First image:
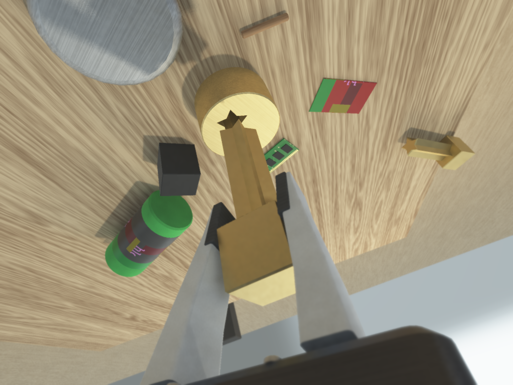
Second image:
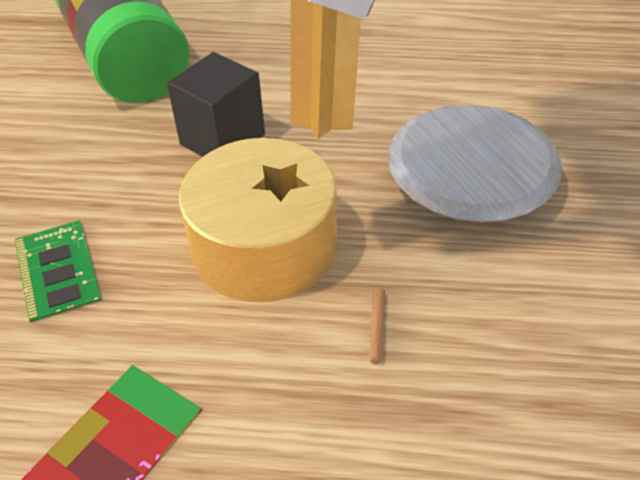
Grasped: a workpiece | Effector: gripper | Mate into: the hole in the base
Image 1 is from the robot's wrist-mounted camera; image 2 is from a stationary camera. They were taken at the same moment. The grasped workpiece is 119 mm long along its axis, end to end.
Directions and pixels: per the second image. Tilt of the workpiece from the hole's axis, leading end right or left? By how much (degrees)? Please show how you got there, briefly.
Leading end at (322, 122)
30 mm back along its center line: (325, 61)
If it were straight, that would be at (321, 63)
The difference has a component of 4.4 px right
At about 2.48 px/mm, that's 4.4 / 2.48 = 1.8 mm
Its rear end leans asin(1.8 / 30) = 3° that way, so its leading end points left
Answer: 3° left
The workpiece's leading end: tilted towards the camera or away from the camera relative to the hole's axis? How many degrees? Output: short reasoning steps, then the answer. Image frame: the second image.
Leading end at (322, 122)
30 mm back along its center line: (325, 61)
If it were straight, that would be at (321, 63)
The difference has a component of 2.3 px away from the camera
At about 1.44 px/mm, that's 2.3 / 1.44 = 1.6 mm
Its rear end leans asin(1.6 / 30) = 3° that way, so its leading end points towards the camera
Answer: 3° towards
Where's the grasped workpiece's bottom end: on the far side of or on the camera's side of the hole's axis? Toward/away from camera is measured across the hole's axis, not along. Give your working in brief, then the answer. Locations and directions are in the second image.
The second image: leading end at (322, 122), hole at (280, 180)
The first image: leading end at (237, 133), hole at (232, 123)
Let g be the gap along the axis, d the offset away from the second image's camera, and s the offset to the right in the second image
s ≈ 20.8 mm
In the second image it looks 23.5 mm out along the axis: 0.73 g + 0.68 d - 0.03 s = 23.5
In the first image it looks 0.6 mm across the axis (right is positive): -0.98 d - 0.2 s = 0.6
Solving: g = 37.6 mm, d = -4.9 mm
Answer: Camera's side
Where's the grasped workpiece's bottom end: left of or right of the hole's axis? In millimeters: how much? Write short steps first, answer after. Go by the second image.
Leading end at (322, 122), hole at (280, 180)
Gap along the axis ≈ 37.6 mm
Pushed straight in, it lands at (324, 185)
Its miss has a component of 44.1 px right
Scale that way ≈ 2.12 px/mm
Offset = 44.1 / 2.12 = 20.8 mm
Answer: 20.8 mm right
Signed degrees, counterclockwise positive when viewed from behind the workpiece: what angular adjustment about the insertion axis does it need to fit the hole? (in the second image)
+11
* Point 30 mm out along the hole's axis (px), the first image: (241, 146)
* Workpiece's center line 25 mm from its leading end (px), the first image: (243, 156)
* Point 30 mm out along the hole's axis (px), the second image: (275, 131)
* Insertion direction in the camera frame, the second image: [0.02, 0.68, 0.74]
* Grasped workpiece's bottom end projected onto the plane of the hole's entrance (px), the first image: (226, 103)
